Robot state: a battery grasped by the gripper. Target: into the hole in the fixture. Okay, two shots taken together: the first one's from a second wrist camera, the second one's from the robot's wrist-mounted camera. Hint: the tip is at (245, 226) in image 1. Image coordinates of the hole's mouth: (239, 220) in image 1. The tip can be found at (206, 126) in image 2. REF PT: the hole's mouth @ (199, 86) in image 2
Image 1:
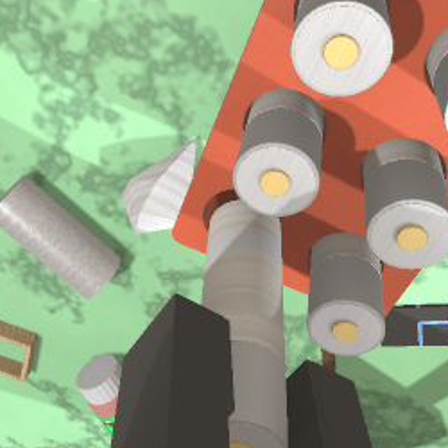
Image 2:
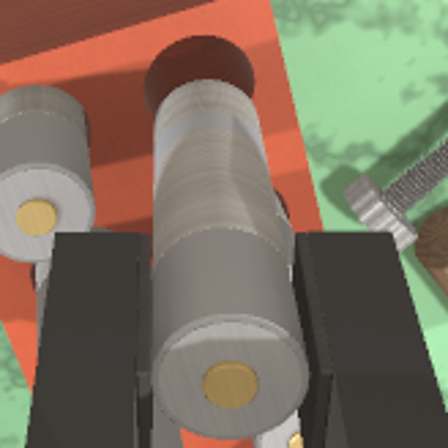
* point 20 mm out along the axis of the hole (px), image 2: (217, 133)
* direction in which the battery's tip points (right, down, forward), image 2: [0.01, -0.35, 0.94]
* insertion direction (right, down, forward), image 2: [-0.13, -0.35, 0.93]
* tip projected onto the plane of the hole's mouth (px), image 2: (199, 107)
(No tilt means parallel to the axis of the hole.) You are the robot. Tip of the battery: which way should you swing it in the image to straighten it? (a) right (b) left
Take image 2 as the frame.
b
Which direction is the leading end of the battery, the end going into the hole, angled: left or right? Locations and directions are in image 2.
right
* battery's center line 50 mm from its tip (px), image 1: (239, 368)
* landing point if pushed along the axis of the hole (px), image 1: (248, 211)
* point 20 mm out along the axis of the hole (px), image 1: (229, 261)
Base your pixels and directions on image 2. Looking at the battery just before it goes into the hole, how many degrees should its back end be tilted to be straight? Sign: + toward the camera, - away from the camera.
-2.9°
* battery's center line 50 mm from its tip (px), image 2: (221, 284)
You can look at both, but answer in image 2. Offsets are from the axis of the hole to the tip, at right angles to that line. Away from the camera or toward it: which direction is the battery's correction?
Toward the camera.
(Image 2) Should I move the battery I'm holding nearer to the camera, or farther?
I should move it nearer.
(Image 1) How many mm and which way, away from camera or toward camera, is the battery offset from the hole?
4 mm toward the camera.
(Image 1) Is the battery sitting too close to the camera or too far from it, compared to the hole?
Too close
